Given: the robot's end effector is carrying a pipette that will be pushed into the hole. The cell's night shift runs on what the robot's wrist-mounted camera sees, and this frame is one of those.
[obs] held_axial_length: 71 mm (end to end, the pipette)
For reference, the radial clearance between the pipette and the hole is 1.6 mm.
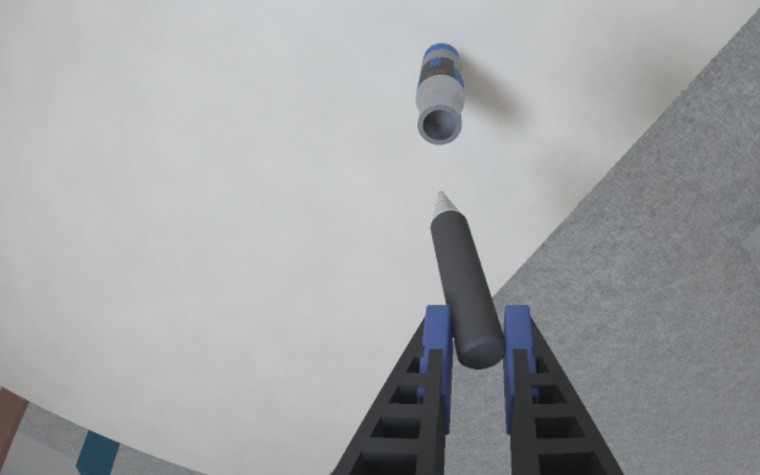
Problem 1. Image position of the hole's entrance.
(439, 125)
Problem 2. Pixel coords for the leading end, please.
(440, 193)
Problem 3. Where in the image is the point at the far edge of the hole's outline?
(439, 140)
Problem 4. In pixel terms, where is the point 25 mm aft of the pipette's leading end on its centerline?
(451, 236)
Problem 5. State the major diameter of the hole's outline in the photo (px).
34 px
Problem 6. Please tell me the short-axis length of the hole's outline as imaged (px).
30 px
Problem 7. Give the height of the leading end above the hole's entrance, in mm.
40.0 mm
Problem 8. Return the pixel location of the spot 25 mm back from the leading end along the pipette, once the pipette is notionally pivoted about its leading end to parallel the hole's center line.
(440, 235)
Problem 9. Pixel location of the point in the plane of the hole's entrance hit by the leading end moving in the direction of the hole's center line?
(440, 146)
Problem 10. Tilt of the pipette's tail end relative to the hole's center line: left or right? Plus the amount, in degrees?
Right, 8°
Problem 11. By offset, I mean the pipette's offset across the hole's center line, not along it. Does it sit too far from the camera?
Yes.
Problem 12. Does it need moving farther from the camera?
No.
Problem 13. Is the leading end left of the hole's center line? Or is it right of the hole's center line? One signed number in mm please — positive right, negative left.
+0.6
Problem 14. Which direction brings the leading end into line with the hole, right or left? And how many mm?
Left, 0.6 mm
